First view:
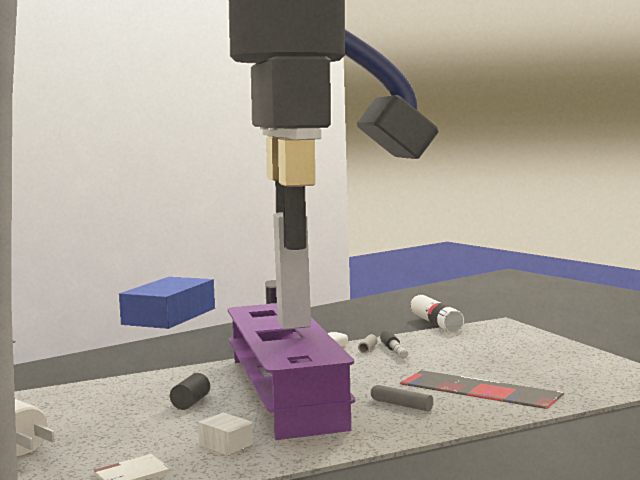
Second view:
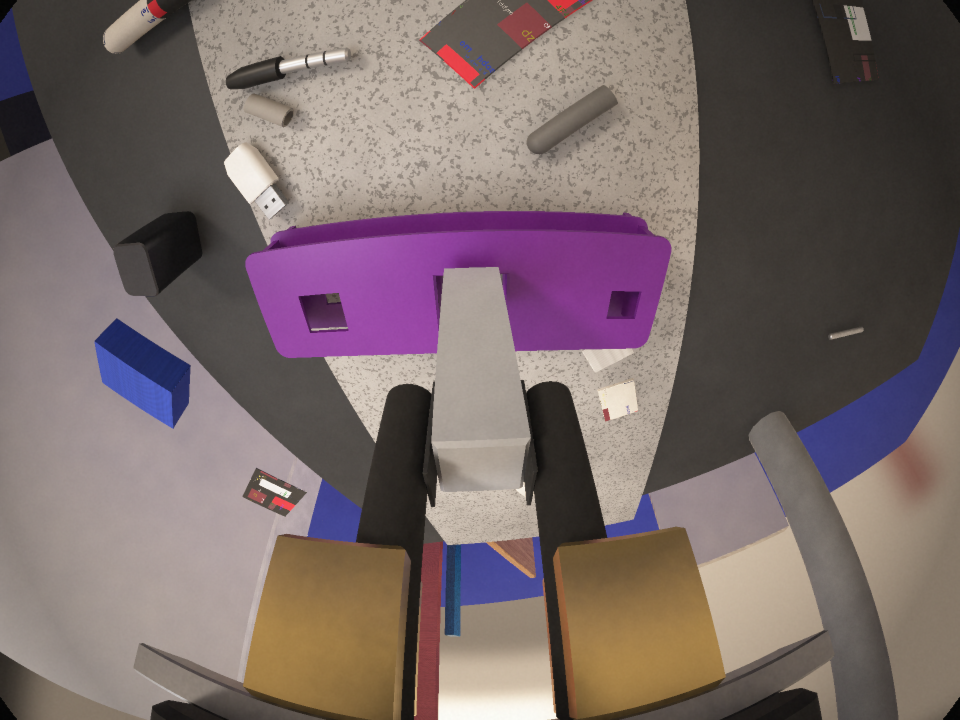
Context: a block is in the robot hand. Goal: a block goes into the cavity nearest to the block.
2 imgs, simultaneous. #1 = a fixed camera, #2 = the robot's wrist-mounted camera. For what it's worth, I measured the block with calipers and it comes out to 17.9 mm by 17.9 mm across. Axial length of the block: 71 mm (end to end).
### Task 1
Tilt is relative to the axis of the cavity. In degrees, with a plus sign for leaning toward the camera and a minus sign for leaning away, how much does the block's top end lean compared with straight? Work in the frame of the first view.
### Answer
+2°
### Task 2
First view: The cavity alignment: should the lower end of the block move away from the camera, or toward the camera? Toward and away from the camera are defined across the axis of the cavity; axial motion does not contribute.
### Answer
Toward
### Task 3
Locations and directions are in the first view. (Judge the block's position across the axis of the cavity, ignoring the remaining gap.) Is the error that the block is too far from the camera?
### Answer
Yes
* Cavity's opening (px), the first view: (279, 334)
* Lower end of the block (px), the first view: (294, 325)
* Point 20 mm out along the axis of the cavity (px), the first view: (278, 303)
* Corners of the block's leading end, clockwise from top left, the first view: (279, 323), (304, 320), (309, 327), (284, 329)
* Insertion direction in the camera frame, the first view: [0.03, 0.99, 0.15]
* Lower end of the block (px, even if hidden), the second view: (471, 289)
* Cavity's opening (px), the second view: (472, 306)
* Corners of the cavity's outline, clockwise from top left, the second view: (435, 277), (507, 275), (506, 333), (441, 335)
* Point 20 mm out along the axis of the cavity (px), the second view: (472, 338)
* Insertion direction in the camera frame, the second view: [-0.02, -0.64, 0.77]
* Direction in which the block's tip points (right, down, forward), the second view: [-0.04, -0.64, 0.76]
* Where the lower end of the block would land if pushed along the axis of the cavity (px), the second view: (471, 283)
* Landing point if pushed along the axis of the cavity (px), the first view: (294, 332)
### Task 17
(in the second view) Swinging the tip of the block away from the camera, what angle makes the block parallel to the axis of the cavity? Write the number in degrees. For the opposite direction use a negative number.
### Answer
0
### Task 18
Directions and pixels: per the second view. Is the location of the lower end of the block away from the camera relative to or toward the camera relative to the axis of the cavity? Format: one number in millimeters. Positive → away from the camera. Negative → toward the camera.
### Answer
-9.8
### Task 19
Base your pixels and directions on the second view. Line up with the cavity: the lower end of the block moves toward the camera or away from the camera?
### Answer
Away
